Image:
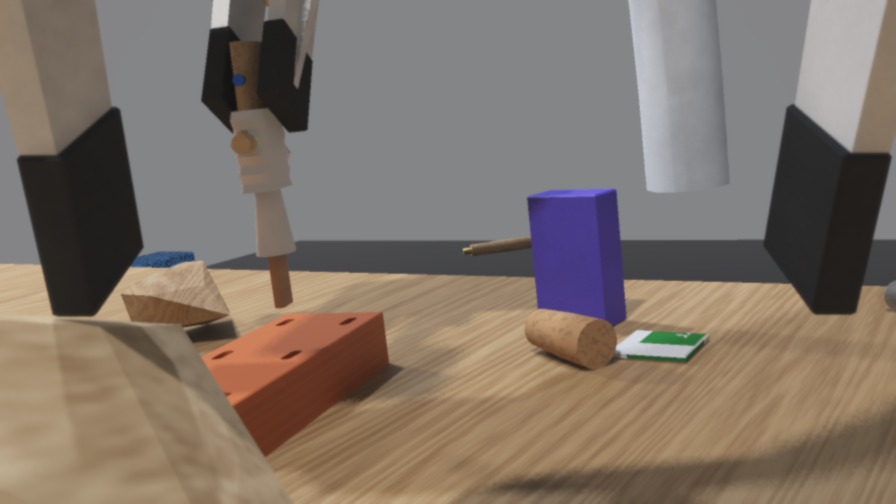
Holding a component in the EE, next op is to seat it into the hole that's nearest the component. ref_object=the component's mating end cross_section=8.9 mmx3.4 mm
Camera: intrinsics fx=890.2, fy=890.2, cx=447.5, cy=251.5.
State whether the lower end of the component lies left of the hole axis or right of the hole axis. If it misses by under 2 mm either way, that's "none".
none
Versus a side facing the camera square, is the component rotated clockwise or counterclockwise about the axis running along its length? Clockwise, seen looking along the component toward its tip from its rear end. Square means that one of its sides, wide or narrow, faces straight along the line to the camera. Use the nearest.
clockwise
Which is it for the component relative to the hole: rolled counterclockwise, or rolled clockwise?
counterclockwise
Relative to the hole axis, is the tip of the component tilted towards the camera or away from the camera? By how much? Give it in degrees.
0 deg
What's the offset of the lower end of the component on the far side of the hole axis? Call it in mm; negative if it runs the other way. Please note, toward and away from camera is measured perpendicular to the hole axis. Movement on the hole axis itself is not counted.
0.0
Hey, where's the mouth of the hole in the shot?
(291, 354)
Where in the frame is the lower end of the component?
(284, 305)
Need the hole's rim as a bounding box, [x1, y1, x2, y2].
[280, 350, 302, 359]
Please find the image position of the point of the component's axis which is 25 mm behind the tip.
(272, 222)
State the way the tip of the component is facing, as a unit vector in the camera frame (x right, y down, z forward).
[0.11, 0.98, 0.17]
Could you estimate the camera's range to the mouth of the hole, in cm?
27.4 cm
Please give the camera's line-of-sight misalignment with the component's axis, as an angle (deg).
78
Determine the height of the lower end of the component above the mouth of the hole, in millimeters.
15.5
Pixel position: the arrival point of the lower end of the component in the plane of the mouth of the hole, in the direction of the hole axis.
(291, 354)
